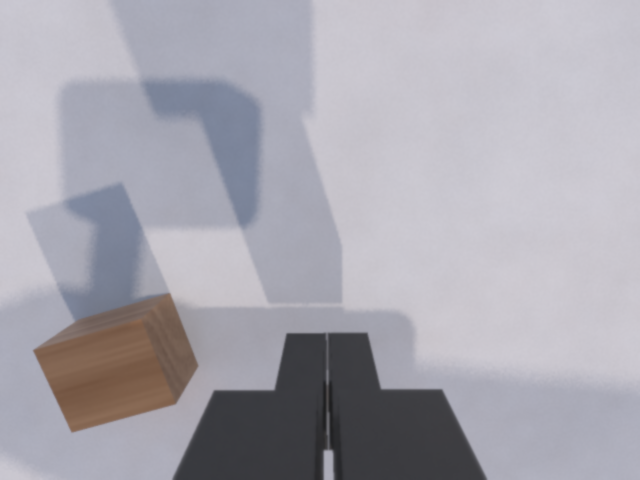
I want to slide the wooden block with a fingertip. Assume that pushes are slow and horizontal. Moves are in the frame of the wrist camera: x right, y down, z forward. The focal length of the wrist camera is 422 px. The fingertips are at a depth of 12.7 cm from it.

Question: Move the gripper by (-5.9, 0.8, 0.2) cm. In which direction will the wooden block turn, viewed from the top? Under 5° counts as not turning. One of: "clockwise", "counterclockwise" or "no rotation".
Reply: clockwise

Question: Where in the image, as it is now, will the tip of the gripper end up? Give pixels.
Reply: (134, 385)

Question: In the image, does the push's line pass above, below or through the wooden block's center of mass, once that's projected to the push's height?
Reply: Below it

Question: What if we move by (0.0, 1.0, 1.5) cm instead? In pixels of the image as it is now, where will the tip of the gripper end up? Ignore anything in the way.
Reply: (326, 377)

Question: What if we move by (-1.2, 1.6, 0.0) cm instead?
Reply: (288, 414)
